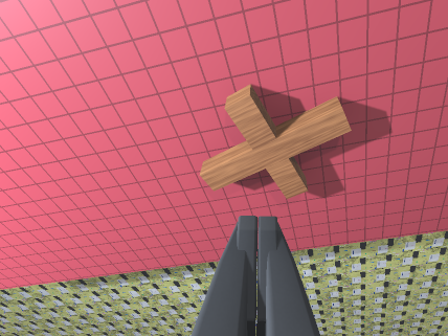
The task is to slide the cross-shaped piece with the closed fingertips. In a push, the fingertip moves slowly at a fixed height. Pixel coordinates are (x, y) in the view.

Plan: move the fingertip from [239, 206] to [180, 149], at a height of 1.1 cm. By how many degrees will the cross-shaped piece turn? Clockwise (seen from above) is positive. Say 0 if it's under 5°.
32
